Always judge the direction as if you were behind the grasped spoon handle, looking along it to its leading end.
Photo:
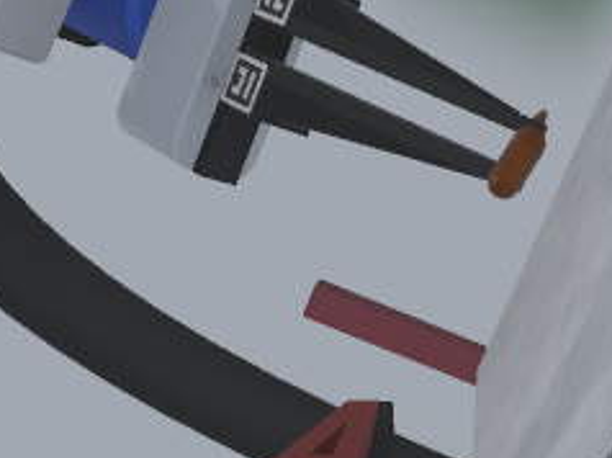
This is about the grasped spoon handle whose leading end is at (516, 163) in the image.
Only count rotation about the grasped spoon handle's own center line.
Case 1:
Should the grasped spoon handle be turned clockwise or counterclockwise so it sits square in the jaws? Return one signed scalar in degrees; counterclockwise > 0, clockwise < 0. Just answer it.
-10
